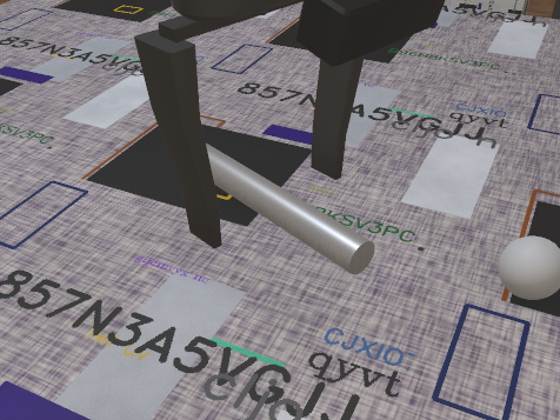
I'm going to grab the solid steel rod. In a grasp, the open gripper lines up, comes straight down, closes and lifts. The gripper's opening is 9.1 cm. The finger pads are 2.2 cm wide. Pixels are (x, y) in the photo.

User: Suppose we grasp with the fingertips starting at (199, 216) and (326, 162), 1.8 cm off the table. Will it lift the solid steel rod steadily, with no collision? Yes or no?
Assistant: No
